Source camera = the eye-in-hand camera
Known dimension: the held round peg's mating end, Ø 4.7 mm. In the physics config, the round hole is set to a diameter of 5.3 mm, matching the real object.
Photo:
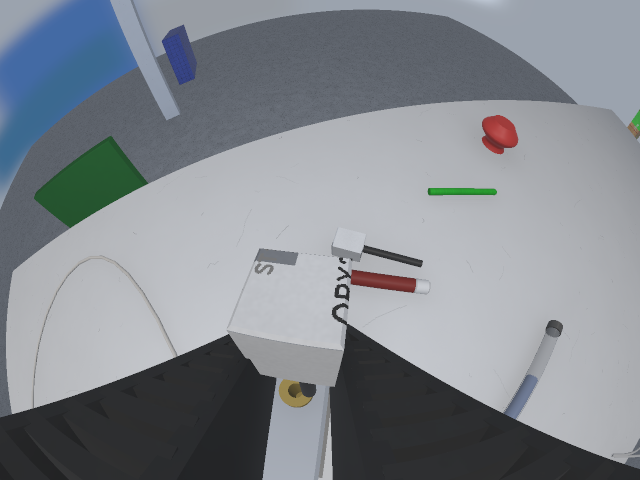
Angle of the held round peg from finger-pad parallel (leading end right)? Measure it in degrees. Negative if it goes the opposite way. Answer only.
1.1
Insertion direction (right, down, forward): [0.01, 0.67, 0.74]
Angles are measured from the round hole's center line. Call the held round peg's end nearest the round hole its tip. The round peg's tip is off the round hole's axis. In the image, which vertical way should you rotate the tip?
Up
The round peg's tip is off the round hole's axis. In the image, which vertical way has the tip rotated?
Down
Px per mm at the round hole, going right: 2.9
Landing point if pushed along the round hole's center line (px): [309, 392]
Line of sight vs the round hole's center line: 9.4 degrees
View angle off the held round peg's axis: 12.3 degrees
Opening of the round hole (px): [295, 390]
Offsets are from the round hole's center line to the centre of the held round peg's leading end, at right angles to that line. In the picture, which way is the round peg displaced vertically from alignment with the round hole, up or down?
Down
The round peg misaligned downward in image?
Yes
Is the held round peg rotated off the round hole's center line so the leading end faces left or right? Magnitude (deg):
Left, 1.2 degrees
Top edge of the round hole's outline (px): [296, 383]
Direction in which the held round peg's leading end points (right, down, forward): [-0.01, 0.73, 0.69]
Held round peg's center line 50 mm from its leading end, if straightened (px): [289, 345]
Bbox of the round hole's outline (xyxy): [288, 383, 303, 397]
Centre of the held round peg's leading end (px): [308, 390]
